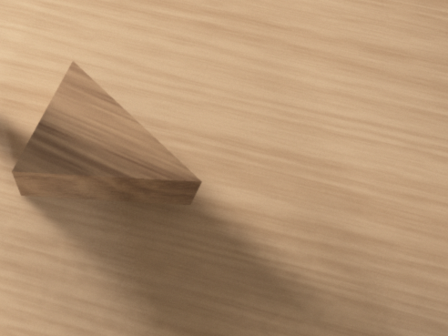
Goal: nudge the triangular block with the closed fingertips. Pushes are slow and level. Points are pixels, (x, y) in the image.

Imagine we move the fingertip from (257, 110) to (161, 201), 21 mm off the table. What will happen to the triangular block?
It slides, and turns clockwise by about 25° (seen from above).
